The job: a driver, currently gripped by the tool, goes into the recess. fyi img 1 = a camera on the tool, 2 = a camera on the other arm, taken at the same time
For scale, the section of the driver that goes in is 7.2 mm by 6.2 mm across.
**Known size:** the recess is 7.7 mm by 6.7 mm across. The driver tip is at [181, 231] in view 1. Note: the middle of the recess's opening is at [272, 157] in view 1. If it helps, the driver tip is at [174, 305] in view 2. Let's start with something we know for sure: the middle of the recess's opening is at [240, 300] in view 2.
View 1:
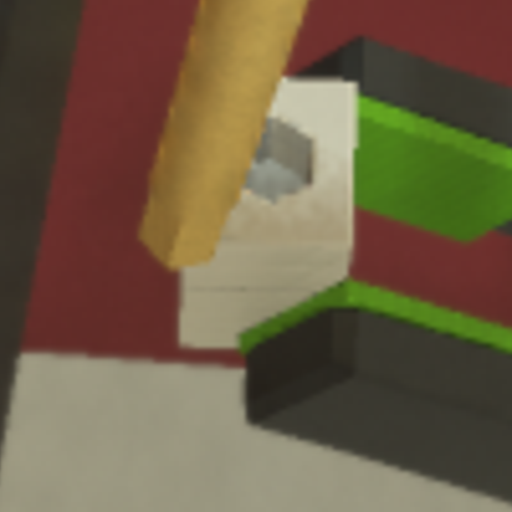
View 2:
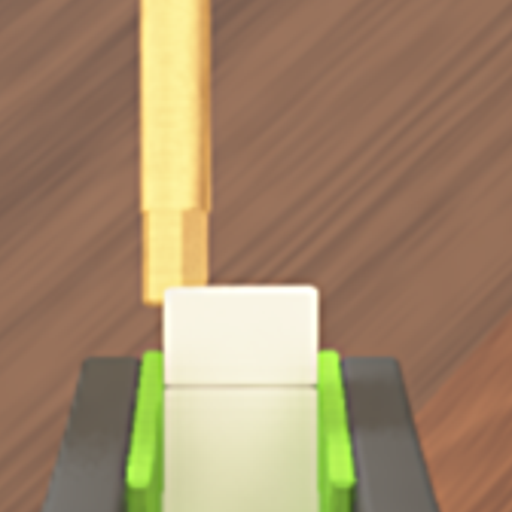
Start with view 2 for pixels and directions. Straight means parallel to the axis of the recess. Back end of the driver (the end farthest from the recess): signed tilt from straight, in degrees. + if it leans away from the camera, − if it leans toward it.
-6°
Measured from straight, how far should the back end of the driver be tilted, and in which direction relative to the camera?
6°, away from the camera
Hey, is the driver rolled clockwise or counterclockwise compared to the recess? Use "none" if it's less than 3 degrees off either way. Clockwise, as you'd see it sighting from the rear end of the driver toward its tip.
clockwise
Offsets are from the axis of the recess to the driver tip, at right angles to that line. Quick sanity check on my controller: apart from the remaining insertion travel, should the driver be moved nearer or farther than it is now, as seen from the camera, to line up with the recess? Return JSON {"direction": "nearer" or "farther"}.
{"direction": "nearer"}
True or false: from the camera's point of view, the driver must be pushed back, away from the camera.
False
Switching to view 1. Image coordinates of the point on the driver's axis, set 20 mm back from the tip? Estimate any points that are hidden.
[214, 125]
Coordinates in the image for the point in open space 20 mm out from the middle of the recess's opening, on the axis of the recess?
[284, 47]
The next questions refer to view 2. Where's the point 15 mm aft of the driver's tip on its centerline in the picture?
[174, 166]
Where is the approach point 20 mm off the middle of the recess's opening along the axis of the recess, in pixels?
[240, 112]
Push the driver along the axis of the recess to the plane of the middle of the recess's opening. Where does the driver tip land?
[174, 312]
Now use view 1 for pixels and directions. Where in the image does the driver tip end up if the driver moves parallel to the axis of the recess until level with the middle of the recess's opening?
[181, 235]
